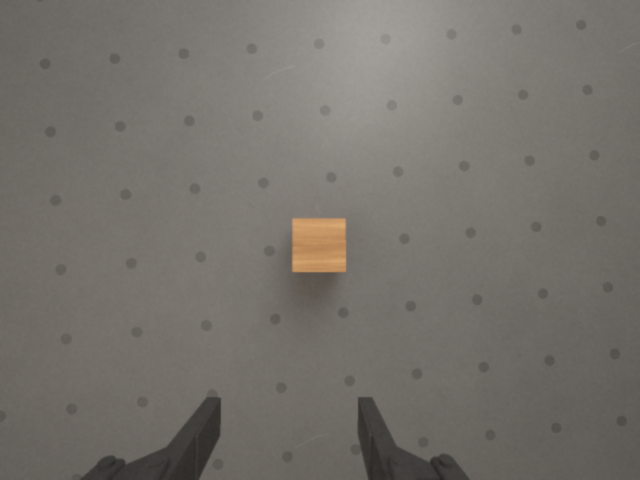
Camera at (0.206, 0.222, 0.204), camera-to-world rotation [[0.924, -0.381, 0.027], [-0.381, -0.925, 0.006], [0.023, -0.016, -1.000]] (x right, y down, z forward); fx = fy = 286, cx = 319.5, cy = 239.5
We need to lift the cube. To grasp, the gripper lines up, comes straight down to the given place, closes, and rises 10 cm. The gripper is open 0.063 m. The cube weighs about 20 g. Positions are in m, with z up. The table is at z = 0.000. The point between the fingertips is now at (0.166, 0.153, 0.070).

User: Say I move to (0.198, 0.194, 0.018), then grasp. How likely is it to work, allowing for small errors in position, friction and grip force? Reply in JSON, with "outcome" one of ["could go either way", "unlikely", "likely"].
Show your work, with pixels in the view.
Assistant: Open fingertips: (269, 288) and (366, 289)
Their height above the table: 0.018 m
Way in: clear.
Between the pads: nothing. They close 0.004 m to the side of it.
Answer: {"outcome": "unlikely"}

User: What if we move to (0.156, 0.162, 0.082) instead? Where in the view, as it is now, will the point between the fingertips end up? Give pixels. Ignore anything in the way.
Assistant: (257, 421)

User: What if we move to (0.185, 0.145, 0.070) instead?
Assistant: (334, 415)

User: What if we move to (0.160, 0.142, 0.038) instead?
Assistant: (293, 403)

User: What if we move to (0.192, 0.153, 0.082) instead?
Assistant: (346, 407)

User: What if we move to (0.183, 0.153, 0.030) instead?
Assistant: (321, 365)

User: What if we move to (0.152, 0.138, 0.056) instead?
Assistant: (279, 437)

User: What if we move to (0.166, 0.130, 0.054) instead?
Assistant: (309, 438)
